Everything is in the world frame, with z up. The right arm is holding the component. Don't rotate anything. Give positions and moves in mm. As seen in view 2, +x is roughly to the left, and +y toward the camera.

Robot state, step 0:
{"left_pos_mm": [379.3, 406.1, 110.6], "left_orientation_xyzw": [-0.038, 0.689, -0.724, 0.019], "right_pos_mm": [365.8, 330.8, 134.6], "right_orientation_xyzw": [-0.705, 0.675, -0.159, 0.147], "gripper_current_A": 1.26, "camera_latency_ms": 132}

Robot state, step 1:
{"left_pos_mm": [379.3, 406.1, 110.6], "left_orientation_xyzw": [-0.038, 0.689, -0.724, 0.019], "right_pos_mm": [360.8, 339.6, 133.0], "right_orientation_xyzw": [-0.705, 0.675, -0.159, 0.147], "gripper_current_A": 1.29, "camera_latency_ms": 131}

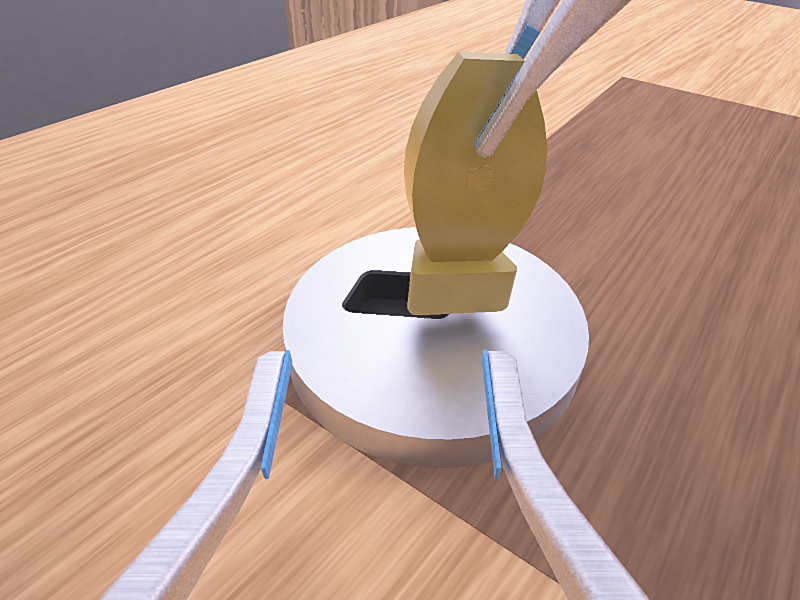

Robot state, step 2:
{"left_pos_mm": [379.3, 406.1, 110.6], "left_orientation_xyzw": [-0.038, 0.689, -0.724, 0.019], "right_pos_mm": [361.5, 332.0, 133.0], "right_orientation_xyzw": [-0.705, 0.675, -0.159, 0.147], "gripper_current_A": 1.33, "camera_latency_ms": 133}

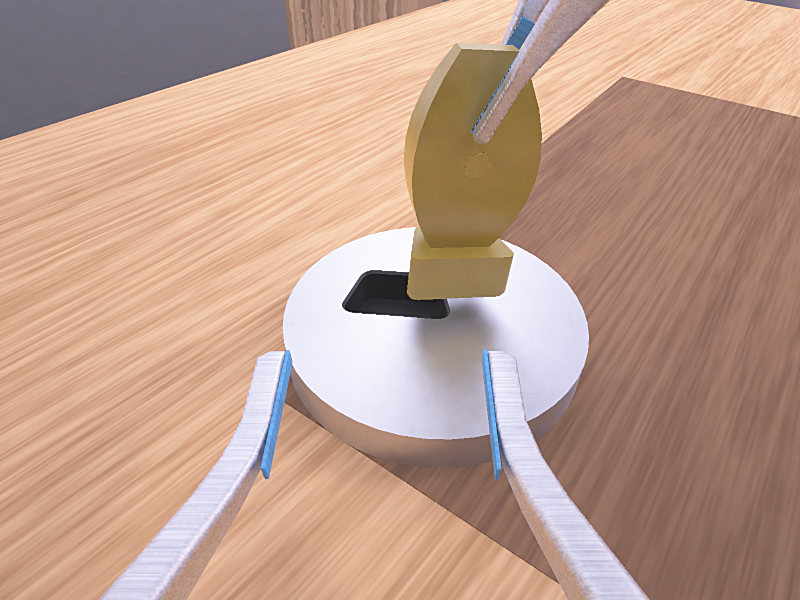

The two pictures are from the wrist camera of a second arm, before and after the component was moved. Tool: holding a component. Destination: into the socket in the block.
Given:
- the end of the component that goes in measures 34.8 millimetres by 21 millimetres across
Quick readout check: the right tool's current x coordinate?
361.5

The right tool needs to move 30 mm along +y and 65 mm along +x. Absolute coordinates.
[426.5, 362.0, 133.0]

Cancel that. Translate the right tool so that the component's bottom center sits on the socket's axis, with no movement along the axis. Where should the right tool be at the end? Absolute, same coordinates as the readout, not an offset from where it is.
[380.6, 330.4, 133.0]

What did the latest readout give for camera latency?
133 ms
